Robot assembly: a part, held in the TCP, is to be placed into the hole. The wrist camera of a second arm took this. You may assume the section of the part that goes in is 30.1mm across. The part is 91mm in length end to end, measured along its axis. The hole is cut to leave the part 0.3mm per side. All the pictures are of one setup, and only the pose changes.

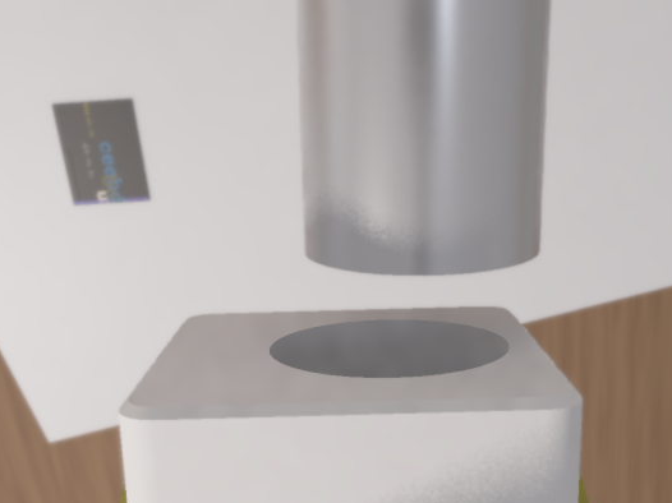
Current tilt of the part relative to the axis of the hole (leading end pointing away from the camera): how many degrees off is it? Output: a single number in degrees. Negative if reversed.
4
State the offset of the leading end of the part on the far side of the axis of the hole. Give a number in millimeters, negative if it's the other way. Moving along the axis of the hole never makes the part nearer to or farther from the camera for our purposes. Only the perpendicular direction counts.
4.2
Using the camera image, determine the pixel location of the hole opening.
(388, 345)

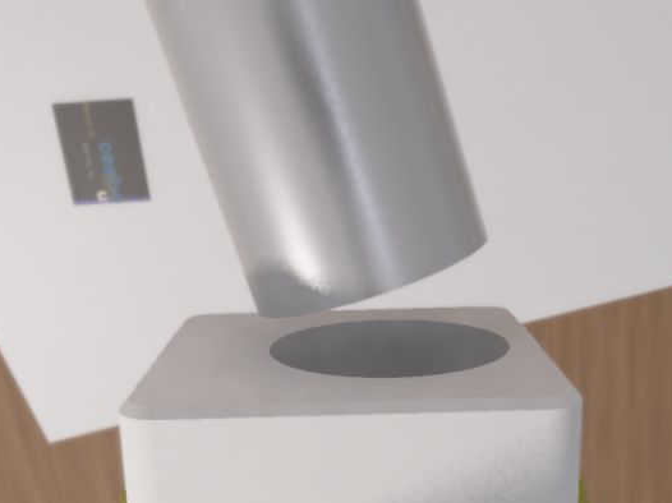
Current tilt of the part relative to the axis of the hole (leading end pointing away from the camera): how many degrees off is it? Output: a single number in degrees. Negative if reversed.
1
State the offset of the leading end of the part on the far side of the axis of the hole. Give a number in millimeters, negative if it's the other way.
-0.5
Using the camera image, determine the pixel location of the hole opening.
(388, 345)

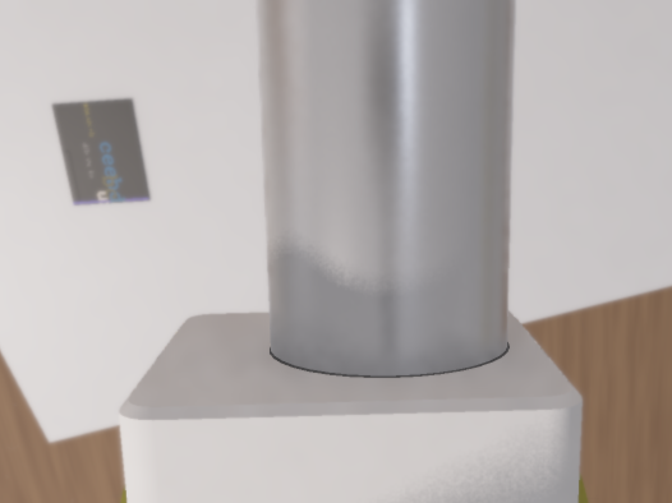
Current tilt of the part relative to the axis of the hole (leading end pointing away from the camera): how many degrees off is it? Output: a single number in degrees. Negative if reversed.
0
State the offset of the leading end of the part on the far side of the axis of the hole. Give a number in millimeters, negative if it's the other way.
0.0
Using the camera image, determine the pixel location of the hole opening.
(388, 345)

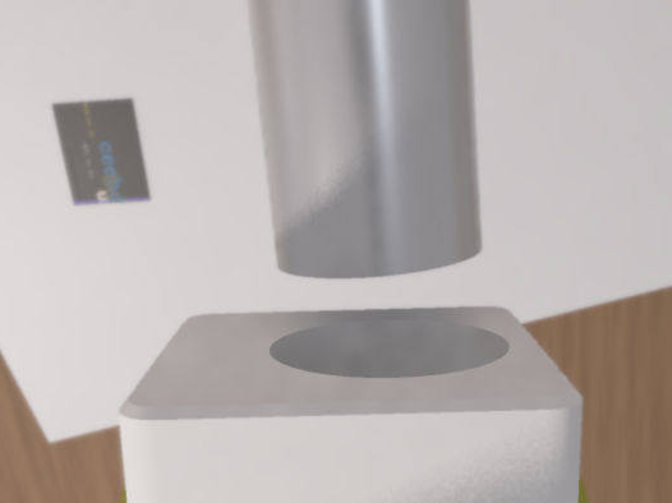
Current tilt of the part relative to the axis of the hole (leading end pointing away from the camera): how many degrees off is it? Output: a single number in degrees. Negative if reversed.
3
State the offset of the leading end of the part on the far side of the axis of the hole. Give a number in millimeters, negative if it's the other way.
20.5
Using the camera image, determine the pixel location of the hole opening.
(388, 345)

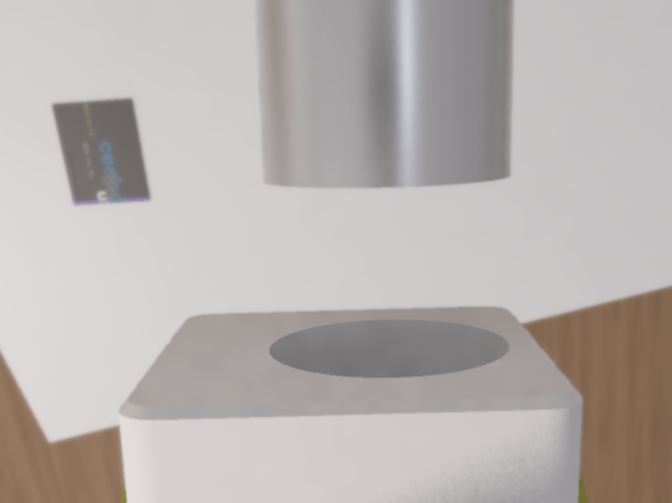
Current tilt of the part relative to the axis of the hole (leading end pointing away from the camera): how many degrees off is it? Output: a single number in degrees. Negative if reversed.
0
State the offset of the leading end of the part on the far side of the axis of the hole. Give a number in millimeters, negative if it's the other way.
0.0
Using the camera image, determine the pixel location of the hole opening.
(388, 345)

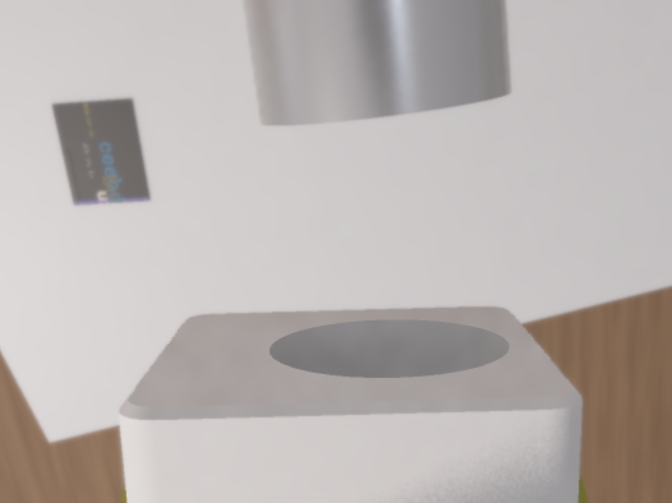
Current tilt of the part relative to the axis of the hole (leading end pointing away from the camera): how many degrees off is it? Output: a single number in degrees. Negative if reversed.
4
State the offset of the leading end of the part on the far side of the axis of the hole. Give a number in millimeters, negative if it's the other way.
-0.2
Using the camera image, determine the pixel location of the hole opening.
(388, 345)
